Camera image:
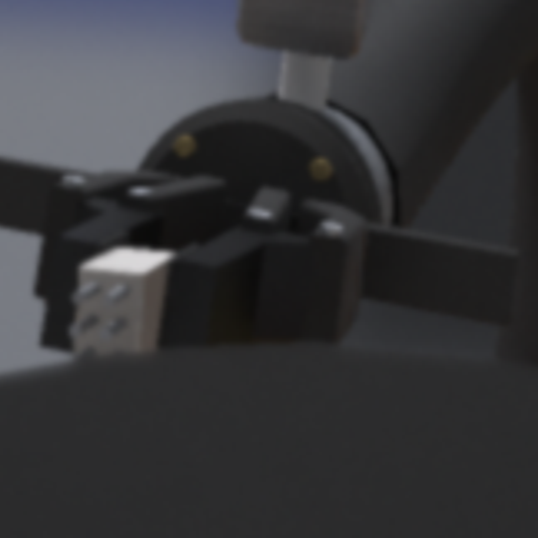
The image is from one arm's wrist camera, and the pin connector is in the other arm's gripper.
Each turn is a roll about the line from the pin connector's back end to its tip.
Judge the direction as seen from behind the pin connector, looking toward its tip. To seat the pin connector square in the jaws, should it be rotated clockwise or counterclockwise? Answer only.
counterclockwise
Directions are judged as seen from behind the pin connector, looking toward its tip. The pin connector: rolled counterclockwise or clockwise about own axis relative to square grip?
clockwise
